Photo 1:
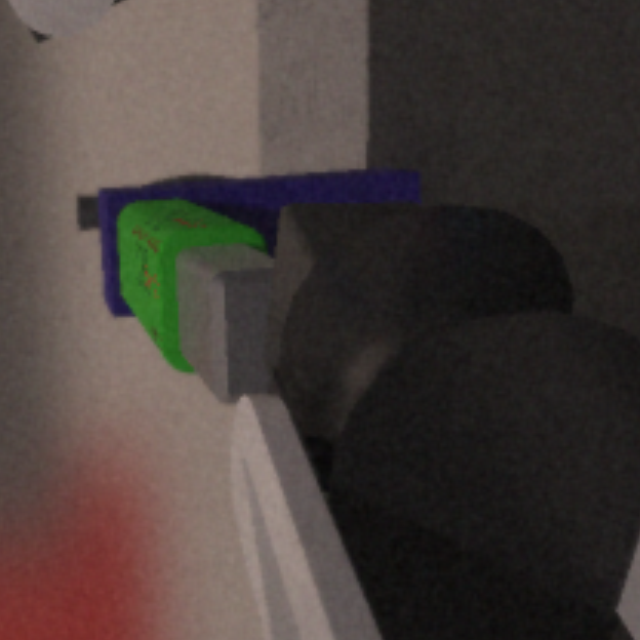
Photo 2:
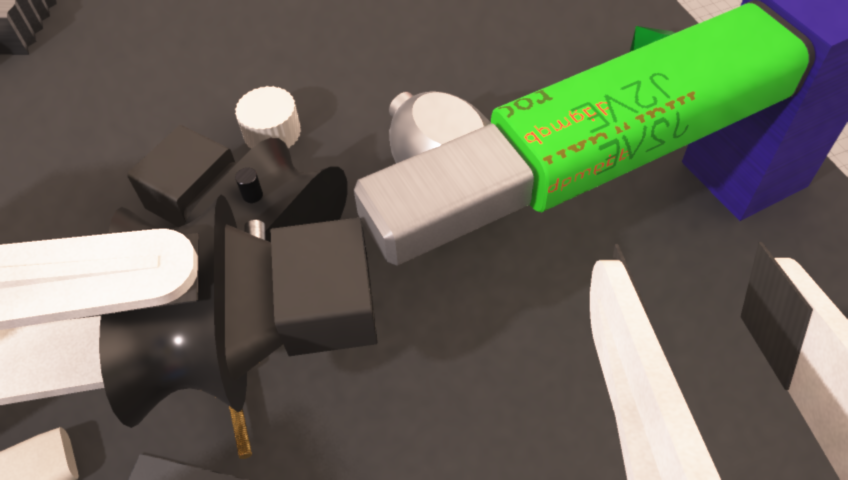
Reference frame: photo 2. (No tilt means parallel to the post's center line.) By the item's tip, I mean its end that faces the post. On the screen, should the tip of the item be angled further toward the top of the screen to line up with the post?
Yes
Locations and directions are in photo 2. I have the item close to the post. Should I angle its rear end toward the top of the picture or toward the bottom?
Bottom
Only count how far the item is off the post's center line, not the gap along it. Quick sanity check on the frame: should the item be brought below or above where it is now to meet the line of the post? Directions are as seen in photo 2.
Above
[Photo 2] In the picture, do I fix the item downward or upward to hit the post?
Fix it upward in the picture.
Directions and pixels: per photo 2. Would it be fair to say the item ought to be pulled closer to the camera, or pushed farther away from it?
pulled
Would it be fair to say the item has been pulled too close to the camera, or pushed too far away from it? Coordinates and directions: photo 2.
pushed
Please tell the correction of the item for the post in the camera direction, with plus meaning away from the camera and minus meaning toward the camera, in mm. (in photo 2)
-5.0 mm
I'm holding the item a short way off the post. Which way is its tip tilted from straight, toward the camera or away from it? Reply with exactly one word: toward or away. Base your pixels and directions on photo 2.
toward
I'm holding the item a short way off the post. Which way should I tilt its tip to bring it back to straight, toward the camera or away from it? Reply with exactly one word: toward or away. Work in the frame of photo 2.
away
